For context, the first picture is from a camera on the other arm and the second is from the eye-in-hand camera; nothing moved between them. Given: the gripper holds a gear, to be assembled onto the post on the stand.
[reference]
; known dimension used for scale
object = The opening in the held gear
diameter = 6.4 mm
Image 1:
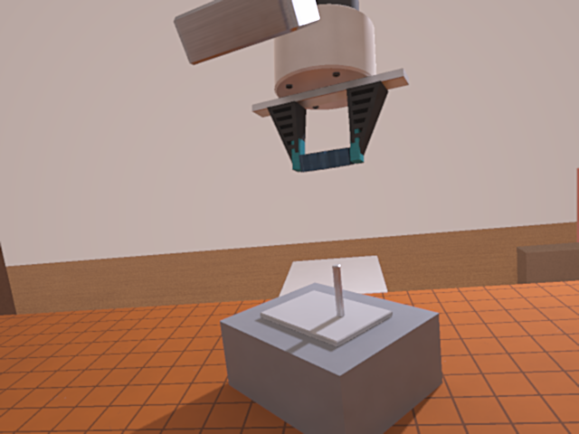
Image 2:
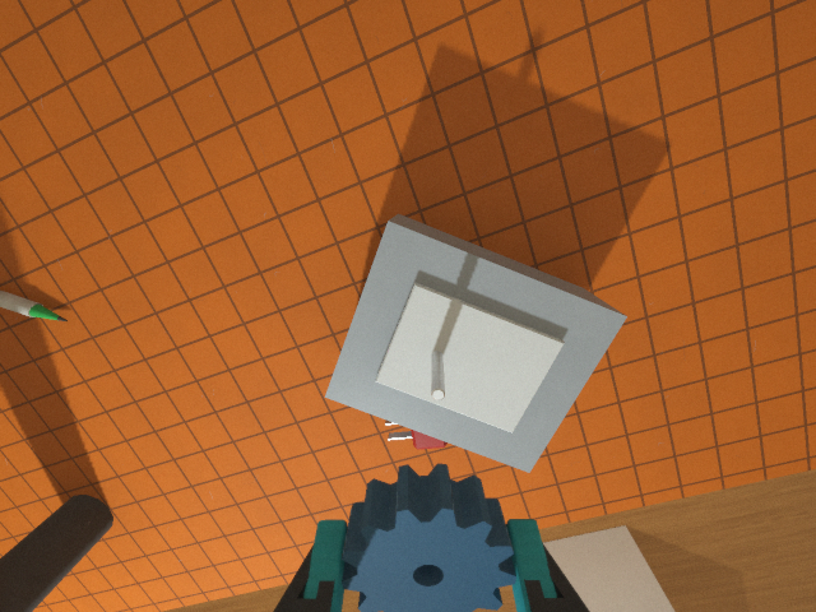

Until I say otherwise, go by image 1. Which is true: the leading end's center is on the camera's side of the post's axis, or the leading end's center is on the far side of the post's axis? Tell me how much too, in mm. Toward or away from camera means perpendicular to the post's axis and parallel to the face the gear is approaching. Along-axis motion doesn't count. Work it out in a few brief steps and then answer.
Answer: Image 1: leading end at (327, 168), post at (336, 264)
Image 2: leading end at (426, 524), post at (438, 395)
Let g be the gap along the axis, d the offset away from image 1's camera, and s the offset to the right in image 1
s ≈ 0.5 mm
In image 1 it looks 65.6 mm out along the axis: 0.96 g + 0.28 d = 65.6
In image 2 it looks 30.1 mm out along the axis: 0.52 g + 0.8 d + 0.3 s = 30.1
Solving: g = 70.8 mm, d = -8.6 mm
Answer: 8.6 mm to the camera's side

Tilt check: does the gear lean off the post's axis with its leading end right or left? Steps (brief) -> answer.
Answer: Leading end at (327, 168)
10 mm back along its center line: (325, 153)
If it were straight, that would be at (326, 153)
The difference has a component of 0.7 px left
At about 1.48 px/mm, that's 0.7 / 1.48 = 0.5 mm
Its back end leans asin(0.5 / 10) = 3° that way, so its leading end points right
Answer: Right
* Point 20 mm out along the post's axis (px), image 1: (333, 238)
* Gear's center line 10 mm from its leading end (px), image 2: (427, 566)
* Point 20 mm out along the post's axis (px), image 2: (438, 423)
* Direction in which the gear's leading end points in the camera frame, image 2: [0.01, -0.32, 0.95]
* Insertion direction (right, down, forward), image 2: [0.07, -0.30, 0.95]
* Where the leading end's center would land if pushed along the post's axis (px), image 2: (429, 377)
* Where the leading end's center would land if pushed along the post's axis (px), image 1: (337, 268)
